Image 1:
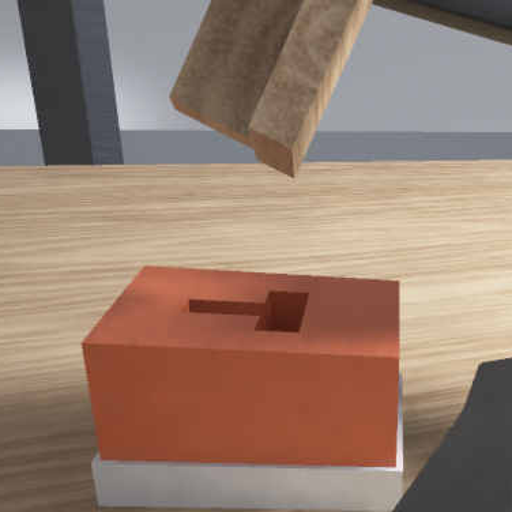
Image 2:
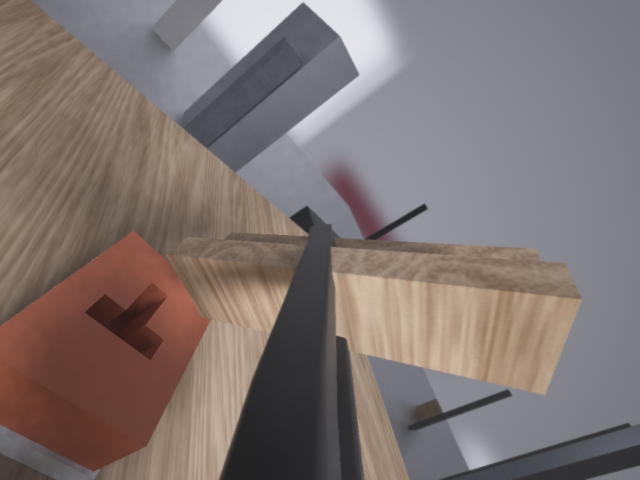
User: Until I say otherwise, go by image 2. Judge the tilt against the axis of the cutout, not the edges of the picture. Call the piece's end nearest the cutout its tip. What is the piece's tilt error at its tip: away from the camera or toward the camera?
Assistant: The tip is off by 18.0° away from the camera.

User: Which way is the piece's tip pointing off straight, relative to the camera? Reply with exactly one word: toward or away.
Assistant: away

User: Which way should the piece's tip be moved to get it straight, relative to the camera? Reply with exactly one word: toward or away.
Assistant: toward

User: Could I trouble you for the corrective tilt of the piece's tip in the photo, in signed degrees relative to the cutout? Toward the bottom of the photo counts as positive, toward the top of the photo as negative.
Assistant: +29.5°

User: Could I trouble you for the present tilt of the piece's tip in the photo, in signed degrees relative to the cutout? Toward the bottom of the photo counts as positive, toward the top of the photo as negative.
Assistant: -29.5°

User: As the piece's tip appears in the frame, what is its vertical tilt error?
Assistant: Tip tilted up
